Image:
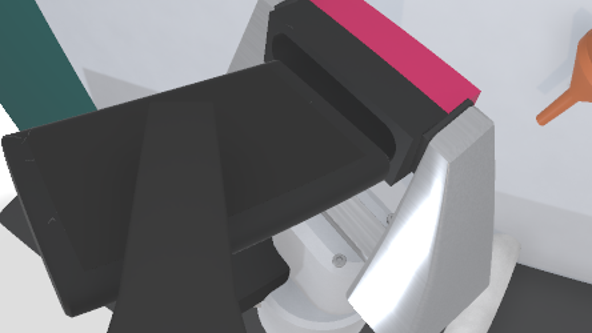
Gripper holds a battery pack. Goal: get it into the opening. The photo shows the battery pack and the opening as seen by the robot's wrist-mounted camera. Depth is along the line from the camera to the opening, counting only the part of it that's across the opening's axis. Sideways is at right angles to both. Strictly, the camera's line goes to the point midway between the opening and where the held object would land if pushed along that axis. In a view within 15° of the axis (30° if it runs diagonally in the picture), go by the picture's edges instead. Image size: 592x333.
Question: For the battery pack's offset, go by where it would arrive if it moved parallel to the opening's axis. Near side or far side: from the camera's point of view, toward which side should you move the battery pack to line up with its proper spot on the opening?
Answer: Far side
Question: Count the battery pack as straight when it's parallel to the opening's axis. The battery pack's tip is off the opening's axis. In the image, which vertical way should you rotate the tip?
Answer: Up
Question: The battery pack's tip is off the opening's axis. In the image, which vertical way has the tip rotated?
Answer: Down
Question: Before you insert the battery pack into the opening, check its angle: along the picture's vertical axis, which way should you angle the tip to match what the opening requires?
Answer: Up
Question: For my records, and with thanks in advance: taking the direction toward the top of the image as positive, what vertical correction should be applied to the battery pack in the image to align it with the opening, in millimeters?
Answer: +4.2 mm
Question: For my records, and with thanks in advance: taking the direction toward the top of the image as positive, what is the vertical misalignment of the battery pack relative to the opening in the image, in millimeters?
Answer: -4.2 mm
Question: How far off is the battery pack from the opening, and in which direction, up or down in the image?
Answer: 4.2 mm down
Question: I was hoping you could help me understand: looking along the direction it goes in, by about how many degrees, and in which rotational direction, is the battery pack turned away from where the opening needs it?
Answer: 5.3° counterclockwise
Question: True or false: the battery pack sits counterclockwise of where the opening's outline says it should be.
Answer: True.
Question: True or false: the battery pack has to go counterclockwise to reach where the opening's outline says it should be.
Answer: False.
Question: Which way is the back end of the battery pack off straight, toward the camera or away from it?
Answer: Toward the camera, by 4.0°.
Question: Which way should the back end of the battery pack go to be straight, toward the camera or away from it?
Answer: Away from the camera, by 4.0°.
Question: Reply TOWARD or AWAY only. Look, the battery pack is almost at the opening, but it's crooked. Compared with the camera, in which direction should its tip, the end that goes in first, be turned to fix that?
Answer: TOWARD
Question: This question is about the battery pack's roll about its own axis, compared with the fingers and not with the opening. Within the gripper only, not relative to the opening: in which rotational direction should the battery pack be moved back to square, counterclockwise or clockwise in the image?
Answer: Clockwise
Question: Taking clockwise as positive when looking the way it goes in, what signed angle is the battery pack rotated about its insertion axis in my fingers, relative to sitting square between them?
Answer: -5.4°
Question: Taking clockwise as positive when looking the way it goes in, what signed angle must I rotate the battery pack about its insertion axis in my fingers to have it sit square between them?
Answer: 5.4°
